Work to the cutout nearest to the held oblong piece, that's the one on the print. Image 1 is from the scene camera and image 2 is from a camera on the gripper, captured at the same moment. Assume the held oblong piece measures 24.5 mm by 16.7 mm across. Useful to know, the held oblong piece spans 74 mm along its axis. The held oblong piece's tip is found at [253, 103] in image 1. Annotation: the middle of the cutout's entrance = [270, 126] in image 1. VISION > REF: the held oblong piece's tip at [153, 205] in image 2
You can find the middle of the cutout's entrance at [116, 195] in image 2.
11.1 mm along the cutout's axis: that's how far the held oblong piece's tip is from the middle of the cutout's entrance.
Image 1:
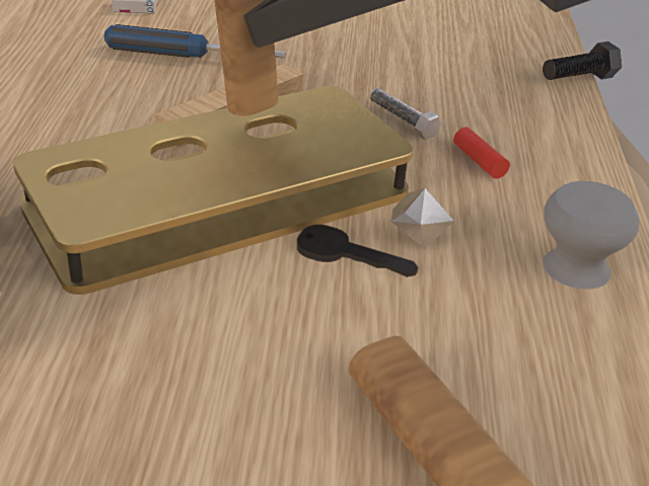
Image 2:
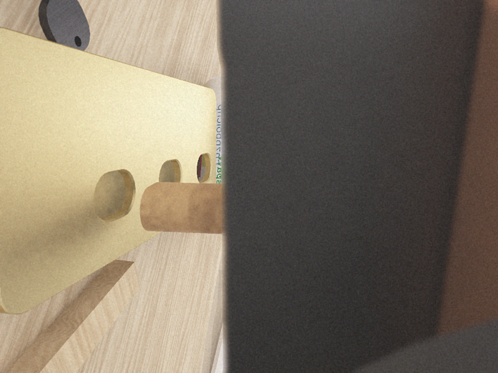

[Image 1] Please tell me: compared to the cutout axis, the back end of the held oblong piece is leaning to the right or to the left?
Left
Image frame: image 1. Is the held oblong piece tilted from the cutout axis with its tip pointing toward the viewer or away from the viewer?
Away
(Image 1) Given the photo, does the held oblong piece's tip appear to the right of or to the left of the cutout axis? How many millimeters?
Left, 8.3 mm
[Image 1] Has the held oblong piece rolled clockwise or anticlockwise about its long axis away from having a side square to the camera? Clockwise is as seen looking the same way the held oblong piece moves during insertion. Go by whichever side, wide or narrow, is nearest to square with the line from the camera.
Anticlockwise
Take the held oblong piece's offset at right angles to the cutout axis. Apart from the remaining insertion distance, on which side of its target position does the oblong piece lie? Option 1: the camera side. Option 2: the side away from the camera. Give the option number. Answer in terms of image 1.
2
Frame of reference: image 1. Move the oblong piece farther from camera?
No
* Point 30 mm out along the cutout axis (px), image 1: [272, 67]
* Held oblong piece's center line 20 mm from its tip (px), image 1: [249, 64]
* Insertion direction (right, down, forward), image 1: [-0.06, 0.80, 0.60]
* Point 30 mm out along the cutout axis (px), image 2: [192, 200]
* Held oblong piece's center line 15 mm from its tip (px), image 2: [191, 206]
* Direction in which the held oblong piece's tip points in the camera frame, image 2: [-0.99, -0.02, 0.13]
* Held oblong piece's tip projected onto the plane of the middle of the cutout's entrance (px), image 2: [127, 203]
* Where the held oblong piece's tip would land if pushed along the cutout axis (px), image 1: [252, 124]
